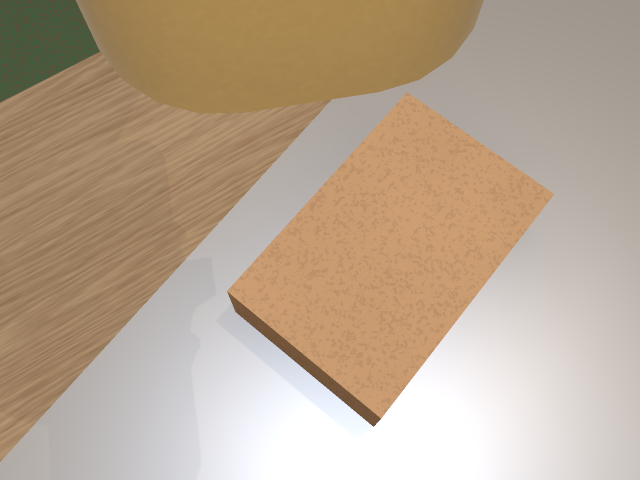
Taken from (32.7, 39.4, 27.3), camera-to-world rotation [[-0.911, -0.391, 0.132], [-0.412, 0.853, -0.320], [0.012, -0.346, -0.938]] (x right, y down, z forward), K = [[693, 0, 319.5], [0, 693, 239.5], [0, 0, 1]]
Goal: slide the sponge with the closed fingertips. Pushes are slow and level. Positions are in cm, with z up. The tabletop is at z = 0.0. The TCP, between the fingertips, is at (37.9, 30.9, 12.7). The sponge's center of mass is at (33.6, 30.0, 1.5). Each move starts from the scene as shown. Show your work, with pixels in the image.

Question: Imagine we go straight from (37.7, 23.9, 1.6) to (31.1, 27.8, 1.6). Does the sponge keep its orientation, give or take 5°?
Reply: Center of mass: (390, 254)
Path: (354, 94) to (469, 231)
Looking along the push, its line passes 3.1 cm left of the center of mass.
Pushing on the left turns it clockwise.
Answer: No.

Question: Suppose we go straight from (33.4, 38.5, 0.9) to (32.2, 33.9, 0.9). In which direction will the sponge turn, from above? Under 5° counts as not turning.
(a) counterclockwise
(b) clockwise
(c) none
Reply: Center of mass: (390, 254)
Path: (302, 463) to (383, 361)
Looking along the push, its line passes 2.3 cm right of the center of mass.
Pushing on the right turns it counterclockwise.
Answer: a

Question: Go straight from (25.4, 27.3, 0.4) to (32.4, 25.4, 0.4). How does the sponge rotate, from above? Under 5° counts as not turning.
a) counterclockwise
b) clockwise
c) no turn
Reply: Center of mass: (390, 254)
Path: (598, 286) to (452, 182)
Looking along the push, its line passes 4.7 cm right of the center of mass.
Pushing on the right turns it counterclockwise.
Answer: a
